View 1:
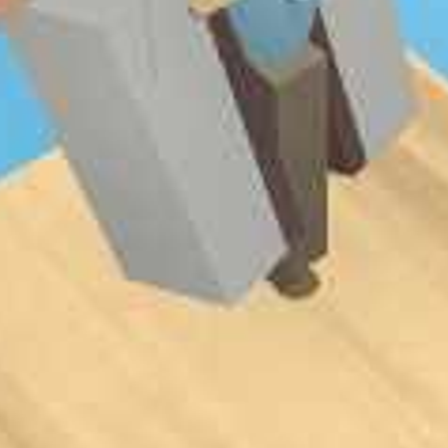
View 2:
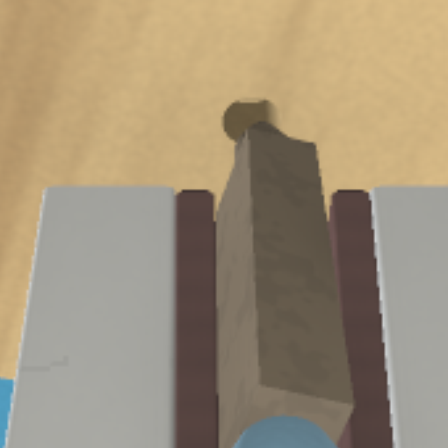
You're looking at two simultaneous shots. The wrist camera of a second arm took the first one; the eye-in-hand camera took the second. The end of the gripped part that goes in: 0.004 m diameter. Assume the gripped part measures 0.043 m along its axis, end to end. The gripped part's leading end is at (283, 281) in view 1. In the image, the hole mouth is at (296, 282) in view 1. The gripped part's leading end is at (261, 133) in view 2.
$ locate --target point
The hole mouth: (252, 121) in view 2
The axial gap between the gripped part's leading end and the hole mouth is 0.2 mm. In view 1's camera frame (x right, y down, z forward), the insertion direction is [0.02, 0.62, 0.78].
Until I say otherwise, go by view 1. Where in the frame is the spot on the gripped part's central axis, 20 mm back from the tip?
(274, 124)
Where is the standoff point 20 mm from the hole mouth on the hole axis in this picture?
(288, 125)
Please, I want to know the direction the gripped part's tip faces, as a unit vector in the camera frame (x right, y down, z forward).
[0.02, 0.62, 0.78]
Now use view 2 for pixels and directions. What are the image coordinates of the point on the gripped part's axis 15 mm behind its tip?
(271, 276)
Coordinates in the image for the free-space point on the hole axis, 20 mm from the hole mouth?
(264, 318)
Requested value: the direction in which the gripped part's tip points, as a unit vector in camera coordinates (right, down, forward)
[0.00, -0.49, 0.87]
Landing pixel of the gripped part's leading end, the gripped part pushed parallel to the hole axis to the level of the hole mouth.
(261, 132)
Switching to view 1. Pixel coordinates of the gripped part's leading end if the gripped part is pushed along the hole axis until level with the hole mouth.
(283, 282)
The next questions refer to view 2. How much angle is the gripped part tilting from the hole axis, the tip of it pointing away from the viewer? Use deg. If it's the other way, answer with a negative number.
0.0
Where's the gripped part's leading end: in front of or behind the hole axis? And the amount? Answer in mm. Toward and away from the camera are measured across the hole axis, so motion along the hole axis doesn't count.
1.0 mm behind
